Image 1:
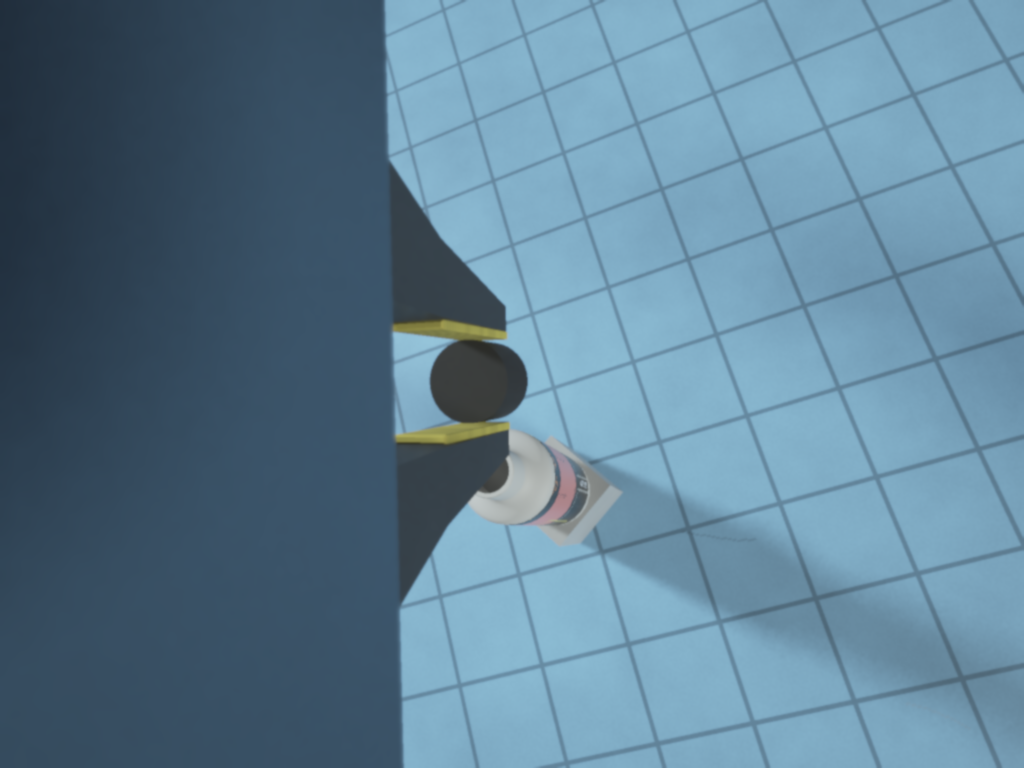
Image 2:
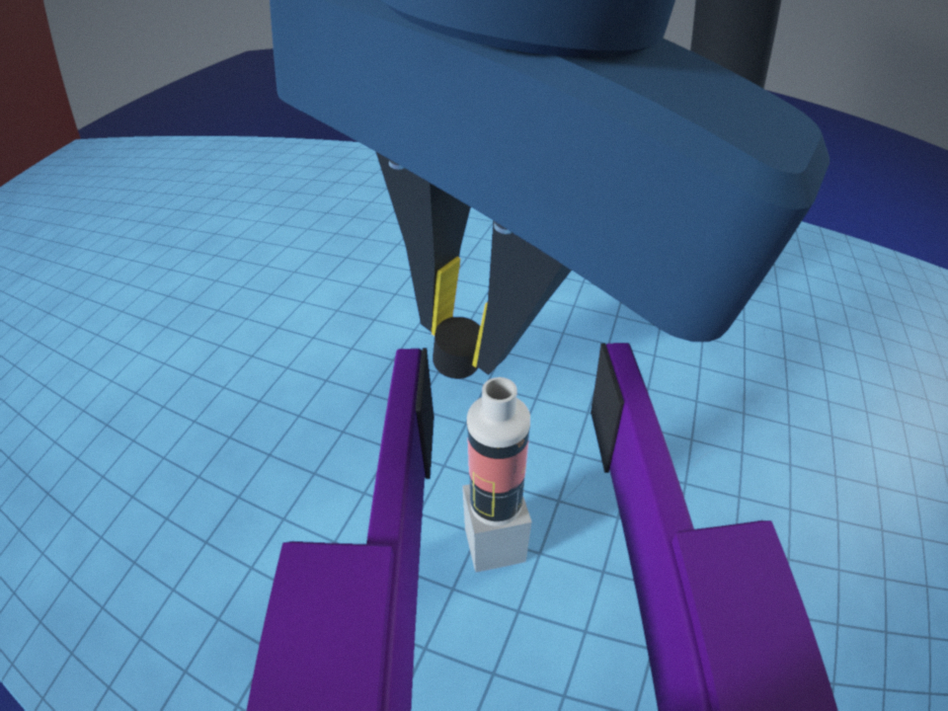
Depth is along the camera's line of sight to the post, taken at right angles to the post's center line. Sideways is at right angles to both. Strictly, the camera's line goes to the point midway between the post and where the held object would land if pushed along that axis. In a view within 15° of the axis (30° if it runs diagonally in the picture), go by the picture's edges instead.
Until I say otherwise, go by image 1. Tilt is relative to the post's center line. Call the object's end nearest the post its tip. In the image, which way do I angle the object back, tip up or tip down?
Tip down
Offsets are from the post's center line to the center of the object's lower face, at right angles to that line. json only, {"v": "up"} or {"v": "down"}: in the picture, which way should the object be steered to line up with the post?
{"v": "down"}
